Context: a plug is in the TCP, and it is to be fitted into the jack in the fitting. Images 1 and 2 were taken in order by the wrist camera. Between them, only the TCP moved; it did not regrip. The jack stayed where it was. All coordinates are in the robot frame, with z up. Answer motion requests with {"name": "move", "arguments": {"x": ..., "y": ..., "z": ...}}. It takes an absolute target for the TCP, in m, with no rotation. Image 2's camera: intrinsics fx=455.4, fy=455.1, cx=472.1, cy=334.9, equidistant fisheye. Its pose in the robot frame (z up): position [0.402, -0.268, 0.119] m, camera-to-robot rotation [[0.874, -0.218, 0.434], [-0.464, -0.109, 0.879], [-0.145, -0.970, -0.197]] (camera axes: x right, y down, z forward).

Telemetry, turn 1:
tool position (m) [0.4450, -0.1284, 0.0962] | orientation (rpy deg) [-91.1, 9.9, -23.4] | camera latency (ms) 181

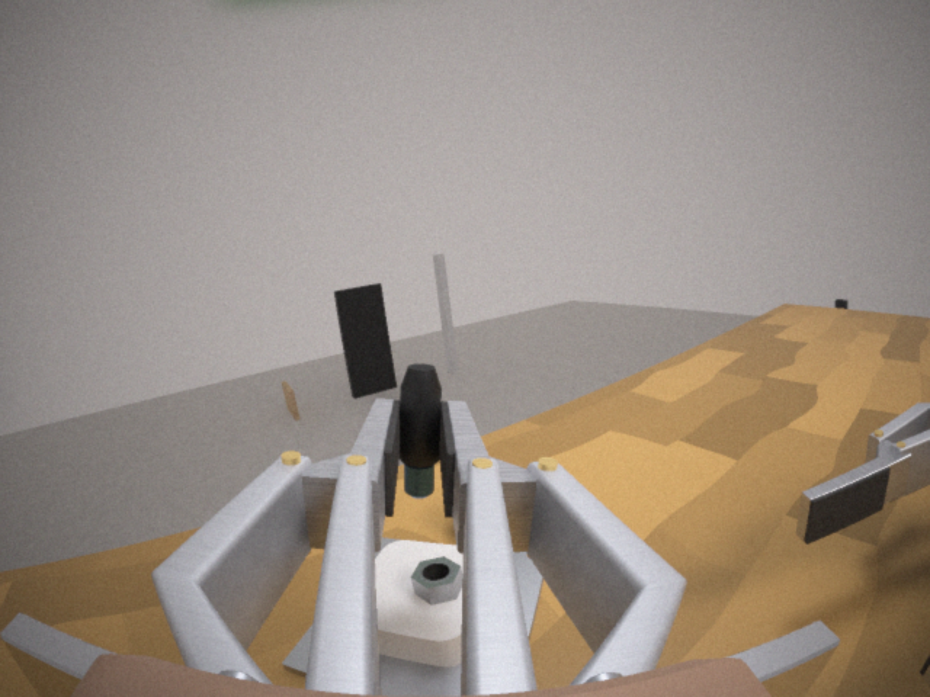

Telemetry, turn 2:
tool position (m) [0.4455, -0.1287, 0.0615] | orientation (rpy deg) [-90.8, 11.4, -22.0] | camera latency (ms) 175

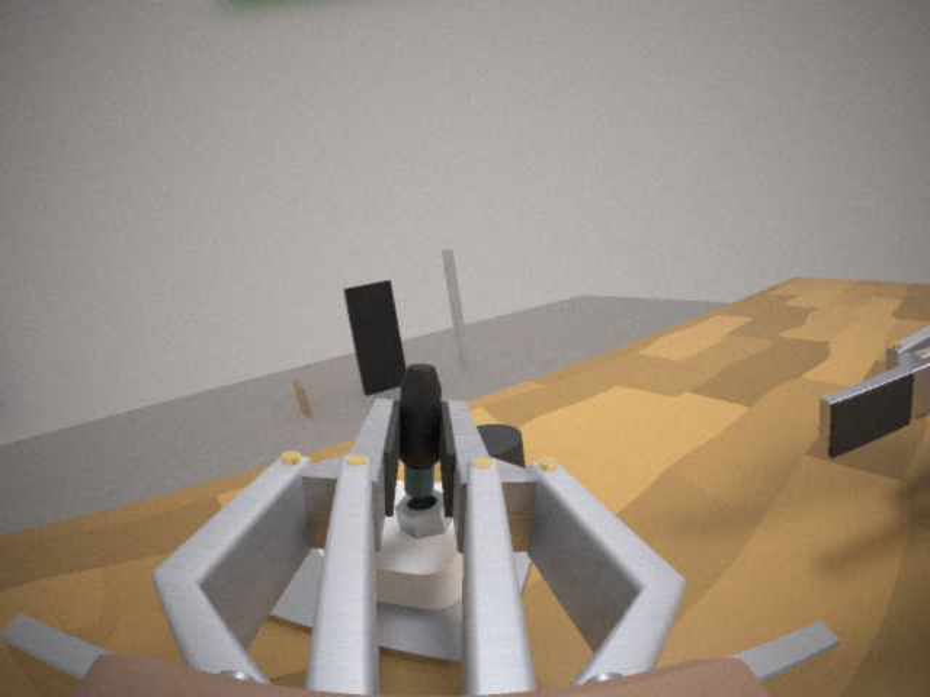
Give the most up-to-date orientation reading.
[-90.8, 11.4, -22.0]
